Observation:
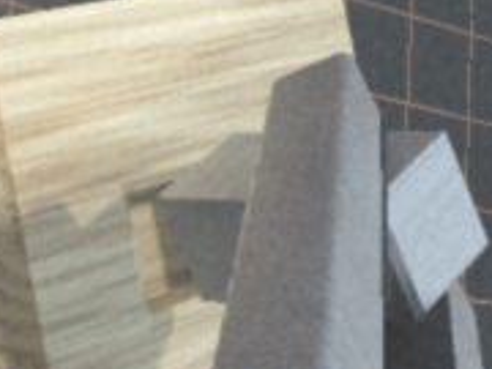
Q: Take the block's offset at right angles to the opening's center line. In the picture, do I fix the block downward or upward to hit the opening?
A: Fix it downward in the picture.
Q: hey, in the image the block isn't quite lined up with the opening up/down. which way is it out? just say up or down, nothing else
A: up
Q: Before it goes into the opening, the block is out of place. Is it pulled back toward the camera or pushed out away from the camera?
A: Pulled back
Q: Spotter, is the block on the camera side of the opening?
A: Yes
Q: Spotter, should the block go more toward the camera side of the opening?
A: No
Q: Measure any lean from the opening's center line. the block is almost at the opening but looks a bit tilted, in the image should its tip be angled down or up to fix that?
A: its tip should be angled down.
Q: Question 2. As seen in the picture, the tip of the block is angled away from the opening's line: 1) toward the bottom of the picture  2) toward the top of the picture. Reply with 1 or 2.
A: 2
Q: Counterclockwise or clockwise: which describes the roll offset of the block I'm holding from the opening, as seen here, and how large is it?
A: Counterclockwise, 20°.
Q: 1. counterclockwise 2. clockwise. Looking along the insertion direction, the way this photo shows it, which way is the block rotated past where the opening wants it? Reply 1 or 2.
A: 1
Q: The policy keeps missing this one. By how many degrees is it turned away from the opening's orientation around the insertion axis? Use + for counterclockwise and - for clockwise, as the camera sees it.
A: 20°
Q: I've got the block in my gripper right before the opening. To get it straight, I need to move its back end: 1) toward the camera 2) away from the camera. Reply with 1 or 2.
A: 1
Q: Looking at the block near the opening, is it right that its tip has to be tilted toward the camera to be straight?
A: No
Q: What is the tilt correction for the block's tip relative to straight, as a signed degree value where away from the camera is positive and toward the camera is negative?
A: +4°
